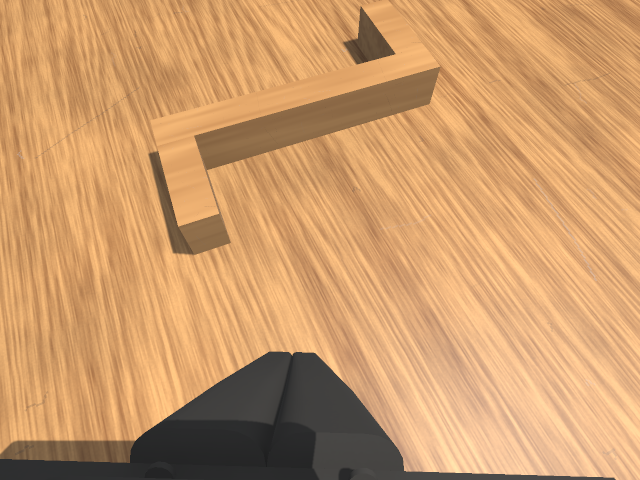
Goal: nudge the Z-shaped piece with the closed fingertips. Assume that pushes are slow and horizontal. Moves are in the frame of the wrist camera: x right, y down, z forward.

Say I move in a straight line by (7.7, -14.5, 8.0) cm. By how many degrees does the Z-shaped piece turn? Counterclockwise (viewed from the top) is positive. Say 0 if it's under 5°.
10

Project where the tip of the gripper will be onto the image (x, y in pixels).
(454, 27)

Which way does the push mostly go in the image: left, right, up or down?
up

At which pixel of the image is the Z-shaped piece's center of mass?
(302, 111)

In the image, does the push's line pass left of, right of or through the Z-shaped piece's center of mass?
Right of it

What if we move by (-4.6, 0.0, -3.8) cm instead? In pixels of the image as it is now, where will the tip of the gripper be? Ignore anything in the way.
(77, 404)

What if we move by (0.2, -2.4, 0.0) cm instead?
(300, 280)
